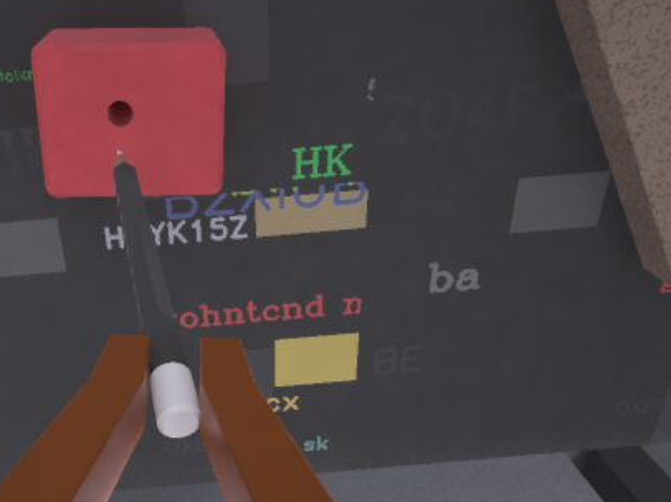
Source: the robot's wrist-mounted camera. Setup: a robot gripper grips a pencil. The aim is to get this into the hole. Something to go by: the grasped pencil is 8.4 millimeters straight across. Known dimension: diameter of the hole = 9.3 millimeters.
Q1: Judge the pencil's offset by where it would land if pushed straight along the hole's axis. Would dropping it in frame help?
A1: No
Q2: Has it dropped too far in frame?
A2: Yes
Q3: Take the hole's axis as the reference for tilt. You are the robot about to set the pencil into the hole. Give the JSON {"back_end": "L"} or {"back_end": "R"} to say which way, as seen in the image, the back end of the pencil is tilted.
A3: {"back_end": "R"}
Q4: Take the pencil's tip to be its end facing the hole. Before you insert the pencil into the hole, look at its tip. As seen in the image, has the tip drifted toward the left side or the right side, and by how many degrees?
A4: The left side, 7 degrees
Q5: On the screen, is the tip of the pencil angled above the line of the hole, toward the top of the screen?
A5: Yes
